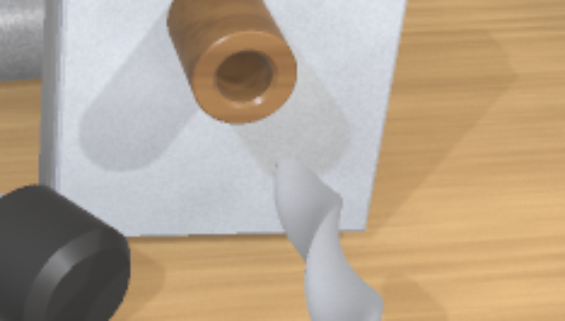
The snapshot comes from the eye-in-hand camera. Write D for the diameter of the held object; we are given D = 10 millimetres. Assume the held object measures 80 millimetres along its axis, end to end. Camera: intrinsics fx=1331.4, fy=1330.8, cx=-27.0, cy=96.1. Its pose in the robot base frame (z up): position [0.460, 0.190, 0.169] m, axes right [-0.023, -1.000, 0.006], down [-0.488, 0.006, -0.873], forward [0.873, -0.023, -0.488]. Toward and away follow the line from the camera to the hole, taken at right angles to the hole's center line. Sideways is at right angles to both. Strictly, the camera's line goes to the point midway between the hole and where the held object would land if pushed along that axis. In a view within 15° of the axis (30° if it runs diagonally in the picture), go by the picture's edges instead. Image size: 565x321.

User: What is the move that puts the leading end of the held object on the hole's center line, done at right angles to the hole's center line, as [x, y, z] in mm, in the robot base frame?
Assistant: [-0.1, 1.7, 1.1]
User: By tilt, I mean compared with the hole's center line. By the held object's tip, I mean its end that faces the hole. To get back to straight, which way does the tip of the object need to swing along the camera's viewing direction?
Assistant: Toward the camera
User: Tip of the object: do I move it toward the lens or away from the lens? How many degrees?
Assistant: Toward the lens, 3.0°
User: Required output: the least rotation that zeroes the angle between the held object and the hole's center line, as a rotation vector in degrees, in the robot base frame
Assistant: [0, -1, 5]
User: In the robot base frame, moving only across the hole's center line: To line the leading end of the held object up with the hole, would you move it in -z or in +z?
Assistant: +z
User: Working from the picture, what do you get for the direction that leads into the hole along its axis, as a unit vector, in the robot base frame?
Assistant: [1.00, 0.03, 0.00]
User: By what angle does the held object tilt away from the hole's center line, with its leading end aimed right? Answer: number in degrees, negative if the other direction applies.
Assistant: 3.6
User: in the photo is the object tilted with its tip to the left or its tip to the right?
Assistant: right
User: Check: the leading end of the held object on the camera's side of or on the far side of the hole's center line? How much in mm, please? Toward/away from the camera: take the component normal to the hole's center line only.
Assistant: far side, 2 mm
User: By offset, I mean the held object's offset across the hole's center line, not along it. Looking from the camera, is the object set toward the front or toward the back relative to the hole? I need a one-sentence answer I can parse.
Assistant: It is set toward the back.
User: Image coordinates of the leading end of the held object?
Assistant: (299,178)
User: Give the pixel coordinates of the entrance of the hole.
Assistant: (245,79)
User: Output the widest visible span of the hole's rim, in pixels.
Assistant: 59 px
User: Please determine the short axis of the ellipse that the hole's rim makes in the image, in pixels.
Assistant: 49 px
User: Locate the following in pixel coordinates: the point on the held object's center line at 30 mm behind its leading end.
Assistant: (340,292)
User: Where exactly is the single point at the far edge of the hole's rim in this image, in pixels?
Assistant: (255,101)
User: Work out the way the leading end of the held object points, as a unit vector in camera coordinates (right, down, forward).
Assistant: [0.03, -0.47, 0.88]
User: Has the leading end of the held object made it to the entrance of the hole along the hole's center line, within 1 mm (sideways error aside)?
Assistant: no
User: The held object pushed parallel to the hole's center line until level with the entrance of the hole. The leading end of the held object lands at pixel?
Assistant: (253,84)
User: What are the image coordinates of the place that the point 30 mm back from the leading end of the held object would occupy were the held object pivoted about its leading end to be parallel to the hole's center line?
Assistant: (357,295)
